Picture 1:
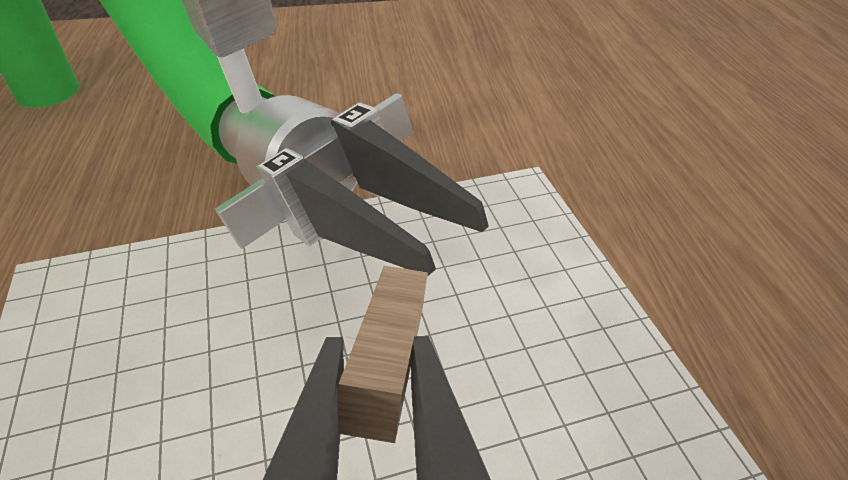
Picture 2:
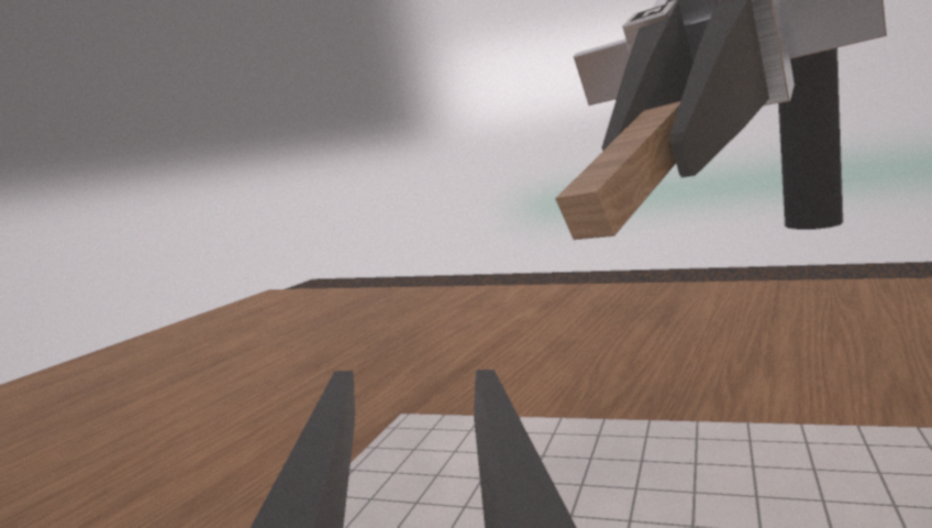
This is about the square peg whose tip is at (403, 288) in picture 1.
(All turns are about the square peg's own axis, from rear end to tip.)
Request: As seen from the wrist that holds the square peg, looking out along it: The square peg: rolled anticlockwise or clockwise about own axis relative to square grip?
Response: clockwise
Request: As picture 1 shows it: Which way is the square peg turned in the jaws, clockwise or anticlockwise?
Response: clockwise
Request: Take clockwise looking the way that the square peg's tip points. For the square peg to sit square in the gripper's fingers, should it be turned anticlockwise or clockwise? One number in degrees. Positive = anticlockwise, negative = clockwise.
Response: 5.0
